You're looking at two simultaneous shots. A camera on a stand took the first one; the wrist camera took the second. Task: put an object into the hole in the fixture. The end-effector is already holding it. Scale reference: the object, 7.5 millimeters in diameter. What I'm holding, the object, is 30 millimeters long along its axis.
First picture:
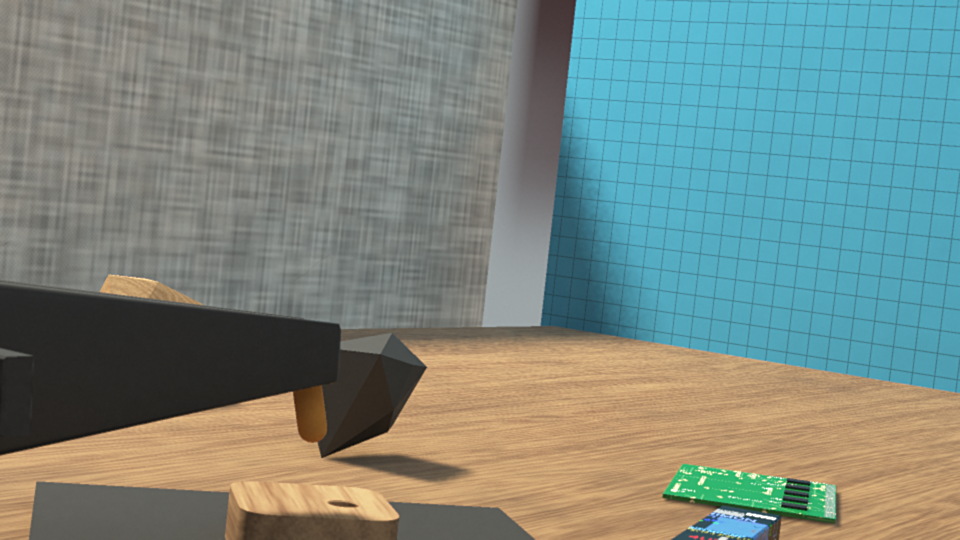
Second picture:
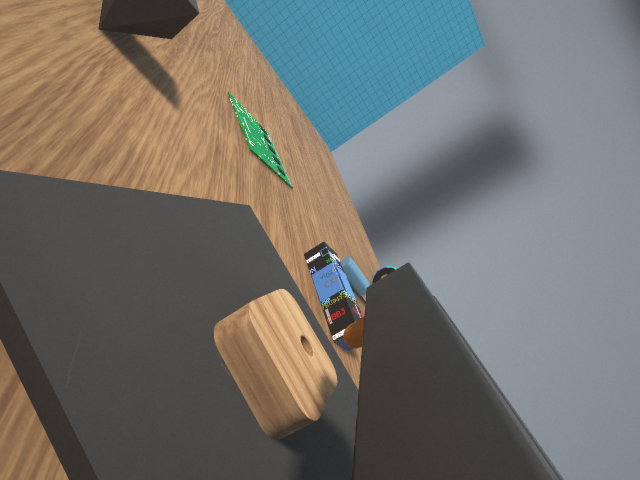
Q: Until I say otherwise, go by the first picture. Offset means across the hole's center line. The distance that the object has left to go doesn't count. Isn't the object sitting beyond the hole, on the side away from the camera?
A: No
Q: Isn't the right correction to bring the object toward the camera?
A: No
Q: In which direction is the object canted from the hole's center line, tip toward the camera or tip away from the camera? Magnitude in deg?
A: Toward, 1°
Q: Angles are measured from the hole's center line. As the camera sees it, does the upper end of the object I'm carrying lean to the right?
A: No
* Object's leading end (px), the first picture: (314, 442)
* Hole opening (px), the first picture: (343, 503)
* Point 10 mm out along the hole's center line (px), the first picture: (347, 465)
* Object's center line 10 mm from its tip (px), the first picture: (309, 403)
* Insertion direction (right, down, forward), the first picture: [-0.11, 0.99, 0.05]
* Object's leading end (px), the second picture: (346, 341)
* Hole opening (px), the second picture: (307, 345)
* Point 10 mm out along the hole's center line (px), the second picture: (331, 332)
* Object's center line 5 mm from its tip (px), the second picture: (358, 334)
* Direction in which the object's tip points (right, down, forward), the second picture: [-0.71, 0.56, 0.42]
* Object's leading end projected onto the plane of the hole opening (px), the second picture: (305, 364)
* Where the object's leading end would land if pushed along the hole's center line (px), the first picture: (307, 504)
